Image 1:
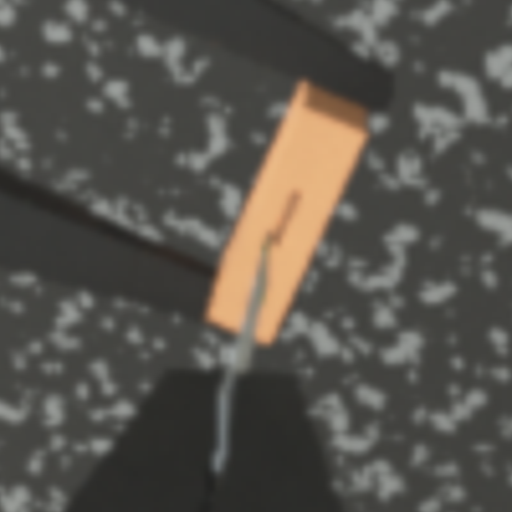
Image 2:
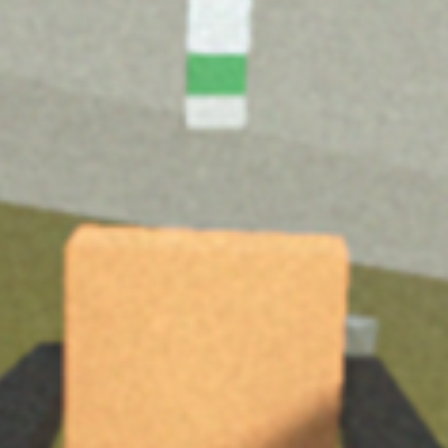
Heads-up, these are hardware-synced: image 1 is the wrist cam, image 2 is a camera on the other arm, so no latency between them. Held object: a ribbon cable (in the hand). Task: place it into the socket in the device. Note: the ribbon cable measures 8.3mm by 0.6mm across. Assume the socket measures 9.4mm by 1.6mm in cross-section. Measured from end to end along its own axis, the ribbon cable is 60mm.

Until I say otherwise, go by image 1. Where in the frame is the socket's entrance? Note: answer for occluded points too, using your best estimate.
(287, 218)

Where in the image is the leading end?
(267, 257)

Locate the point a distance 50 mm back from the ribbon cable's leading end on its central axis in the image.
(230, 397)

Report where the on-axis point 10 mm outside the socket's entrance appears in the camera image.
(284, 236)

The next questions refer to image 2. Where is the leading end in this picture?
(214, 126)

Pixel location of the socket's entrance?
(197, 240)

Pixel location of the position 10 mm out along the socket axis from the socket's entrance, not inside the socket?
(199, 170)

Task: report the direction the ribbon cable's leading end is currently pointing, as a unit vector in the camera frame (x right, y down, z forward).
[-0.05, 0.97, 0.22]

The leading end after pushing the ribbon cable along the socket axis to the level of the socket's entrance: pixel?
(210, 244)

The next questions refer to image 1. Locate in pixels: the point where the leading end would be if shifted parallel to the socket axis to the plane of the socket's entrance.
(273, 225)

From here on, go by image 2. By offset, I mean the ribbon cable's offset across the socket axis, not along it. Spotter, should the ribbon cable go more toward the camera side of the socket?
No

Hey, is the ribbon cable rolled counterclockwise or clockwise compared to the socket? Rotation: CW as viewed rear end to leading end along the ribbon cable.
Counterclockwise

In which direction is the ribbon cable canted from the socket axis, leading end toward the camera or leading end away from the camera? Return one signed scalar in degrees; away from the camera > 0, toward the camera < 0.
1.5
